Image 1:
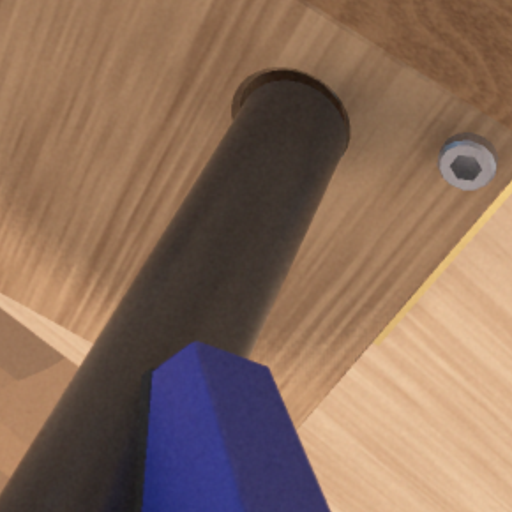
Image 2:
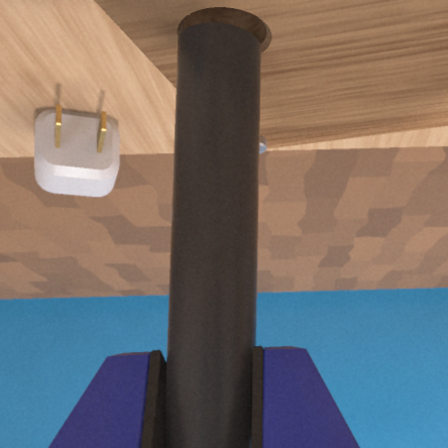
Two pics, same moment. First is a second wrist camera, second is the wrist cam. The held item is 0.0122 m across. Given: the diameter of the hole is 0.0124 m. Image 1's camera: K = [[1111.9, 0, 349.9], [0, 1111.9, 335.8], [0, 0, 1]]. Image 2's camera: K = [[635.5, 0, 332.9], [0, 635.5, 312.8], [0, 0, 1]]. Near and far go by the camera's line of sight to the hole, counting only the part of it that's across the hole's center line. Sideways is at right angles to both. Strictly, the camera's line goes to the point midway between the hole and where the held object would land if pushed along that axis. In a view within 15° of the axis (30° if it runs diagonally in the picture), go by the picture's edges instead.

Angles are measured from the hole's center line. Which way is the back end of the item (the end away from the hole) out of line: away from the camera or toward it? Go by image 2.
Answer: Away from the camera
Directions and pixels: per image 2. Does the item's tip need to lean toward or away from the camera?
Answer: It needs to lean away from the camera.
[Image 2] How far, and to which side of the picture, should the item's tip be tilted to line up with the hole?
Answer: 2° to the left
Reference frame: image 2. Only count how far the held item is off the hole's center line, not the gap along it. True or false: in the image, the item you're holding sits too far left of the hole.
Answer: True
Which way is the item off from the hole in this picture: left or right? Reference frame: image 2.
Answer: left
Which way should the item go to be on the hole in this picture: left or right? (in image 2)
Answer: right
